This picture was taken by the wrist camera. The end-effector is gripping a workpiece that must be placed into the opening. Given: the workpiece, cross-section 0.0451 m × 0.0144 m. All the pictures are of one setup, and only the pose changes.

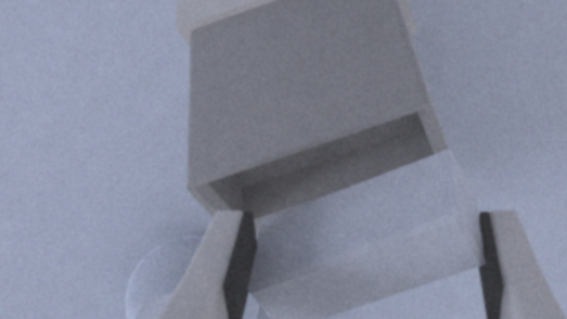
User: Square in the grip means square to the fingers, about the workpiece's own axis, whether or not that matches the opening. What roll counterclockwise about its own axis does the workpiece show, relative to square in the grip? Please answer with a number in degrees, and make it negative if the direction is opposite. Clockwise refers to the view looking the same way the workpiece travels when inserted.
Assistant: 25.5

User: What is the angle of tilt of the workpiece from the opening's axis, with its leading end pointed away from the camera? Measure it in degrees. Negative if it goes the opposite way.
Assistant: 16.8

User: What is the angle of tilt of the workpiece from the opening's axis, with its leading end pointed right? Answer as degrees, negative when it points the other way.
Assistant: 9.8

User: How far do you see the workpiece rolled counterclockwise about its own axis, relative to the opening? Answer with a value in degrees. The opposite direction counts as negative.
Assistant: 8.1

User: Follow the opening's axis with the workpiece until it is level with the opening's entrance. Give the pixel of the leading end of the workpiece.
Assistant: [359, 166]

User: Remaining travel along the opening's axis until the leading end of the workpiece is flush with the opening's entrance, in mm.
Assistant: 10.9 mm

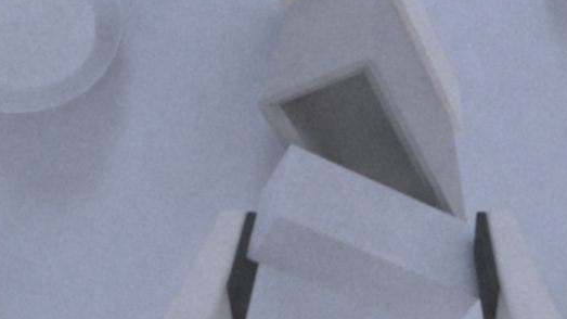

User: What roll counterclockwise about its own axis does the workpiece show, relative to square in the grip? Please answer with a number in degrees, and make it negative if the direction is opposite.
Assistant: -29.7

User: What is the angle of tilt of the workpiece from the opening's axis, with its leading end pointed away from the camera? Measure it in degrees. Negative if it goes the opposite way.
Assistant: 0.0

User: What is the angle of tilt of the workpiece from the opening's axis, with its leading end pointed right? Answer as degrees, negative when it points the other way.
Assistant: 0.0

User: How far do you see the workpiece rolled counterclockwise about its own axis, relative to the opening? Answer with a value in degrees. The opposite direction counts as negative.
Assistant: 36.4

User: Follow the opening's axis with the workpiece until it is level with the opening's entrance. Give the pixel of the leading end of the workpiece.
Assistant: [370, 194]

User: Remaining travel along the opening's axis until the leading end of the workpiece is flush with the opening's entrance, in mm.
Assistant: 4.0 mm

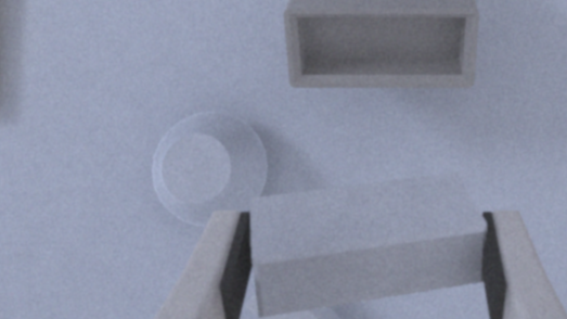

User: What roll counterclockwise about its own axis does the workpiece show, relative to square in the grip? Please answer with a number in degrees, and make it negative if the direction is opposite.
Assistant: 0.6

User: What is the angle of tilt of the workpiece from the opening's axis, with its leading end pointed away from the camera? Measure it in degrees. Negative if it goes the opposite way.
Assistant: 6.7

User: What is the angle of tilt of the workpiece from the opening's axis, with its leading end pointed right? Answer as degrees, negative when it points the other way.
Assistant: -11.7

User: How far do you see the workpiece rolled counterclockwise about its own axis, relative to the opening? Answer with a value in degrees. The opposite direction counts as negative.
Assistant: 0.0

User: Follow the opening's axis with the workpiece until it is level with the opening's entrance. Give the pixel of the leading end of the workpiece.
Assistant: [366, 66]

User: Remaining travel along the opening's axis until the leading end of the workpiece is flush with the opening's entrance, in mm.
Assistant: 65.5 mm

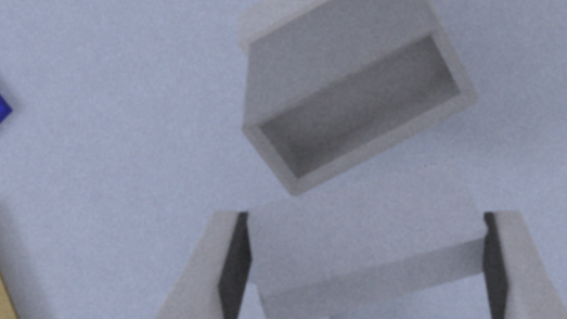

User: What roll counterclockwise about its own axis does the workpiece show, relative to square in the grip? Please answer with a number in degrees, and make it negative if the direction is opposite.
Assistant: 2.6

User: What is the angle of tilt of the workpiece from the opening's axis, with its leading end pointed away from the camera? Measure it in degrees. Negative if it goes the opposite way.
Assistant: -13.5

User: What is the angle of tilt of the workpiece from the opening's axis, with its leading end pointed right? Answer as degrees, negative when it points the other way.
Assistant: -5.2

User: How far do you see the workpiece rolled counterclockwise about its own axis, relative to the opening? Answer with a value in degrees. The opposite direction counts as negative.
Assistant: -21.6

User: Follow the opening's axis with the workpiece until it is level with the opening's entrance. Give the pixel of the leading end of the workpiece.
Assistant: [341, 128]

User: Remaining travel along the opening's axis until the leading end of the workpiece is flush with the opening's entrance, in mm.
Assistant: 31.7 mm

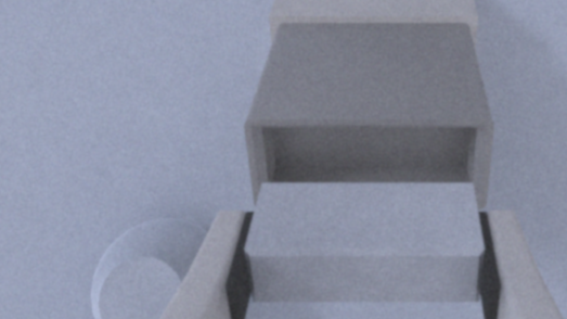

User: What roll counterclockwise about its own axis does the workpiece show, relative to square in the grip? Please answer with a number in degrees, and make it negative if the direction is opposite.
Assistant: 0.0

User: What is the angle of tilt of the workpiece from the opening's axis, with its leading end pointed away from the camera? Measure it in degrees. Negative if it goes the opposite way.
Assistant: 0.0

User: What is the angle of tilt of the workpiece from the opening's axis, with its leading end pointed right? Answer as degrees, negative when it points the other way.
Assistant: 0.0

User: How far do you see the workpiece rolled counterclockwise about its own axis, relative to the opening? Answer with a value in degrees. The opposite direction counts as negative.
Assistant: 0.0

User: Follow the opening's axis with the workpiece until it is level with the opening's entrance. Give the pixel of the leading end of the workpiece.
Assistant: [369, 166]

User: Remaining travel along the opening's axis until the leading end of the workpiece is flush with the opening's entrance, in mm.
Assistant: 14.1 mm

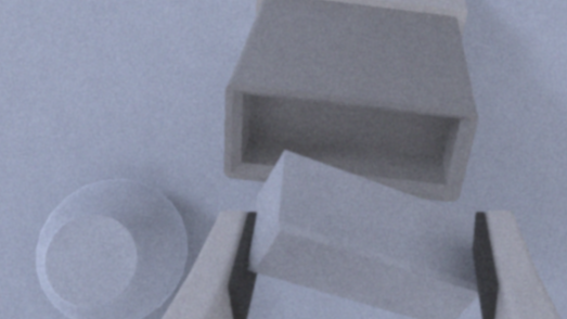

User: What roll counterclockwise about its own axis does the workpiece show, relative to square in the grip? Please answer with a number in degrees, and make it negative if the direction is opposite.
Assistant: -29.2

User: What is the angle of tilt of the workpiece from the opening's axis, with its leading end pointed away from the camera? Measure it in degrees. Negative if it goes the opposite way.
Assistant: -4.4

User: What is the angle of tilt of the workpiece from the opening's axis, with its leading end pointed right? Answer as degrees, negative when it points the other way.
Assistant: -4.3

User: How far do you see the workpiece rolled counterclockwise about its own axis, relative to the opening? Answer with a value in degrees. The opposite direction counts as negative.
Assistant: -21.2

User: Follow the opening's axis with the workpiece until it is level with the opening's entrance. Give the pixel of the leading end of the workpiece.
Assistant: [368, 163]

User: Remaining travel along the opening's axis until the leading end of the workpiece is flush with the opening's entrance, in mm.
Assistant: 14.2 mm

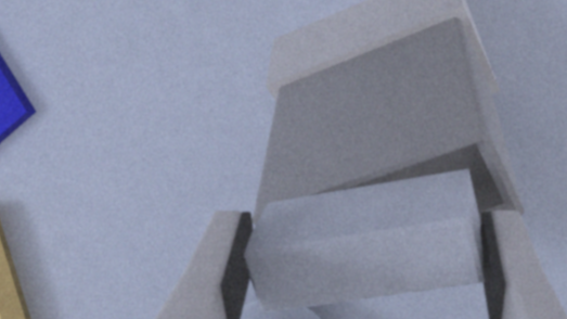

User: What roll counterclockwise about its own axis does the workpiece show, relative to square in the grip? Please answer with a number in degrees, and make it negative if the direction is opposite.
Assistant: 13.6

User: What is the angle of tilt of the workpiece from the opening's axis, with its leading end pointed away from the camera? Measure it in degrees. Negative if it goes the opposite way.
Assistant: 14.7

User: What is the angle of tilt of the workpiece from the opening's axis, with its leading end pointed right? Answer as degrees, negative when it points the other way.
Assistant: 7.3

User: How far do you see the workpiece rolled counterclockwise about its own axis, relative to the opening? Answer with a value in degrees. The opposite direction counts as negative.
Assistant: -9.9

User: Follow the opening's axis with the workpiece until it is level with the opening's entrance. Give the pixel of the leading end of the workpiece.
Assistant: [374, 202]

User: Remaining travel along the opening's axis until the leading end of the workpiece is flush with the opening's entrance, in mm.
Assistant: 3.2 mm
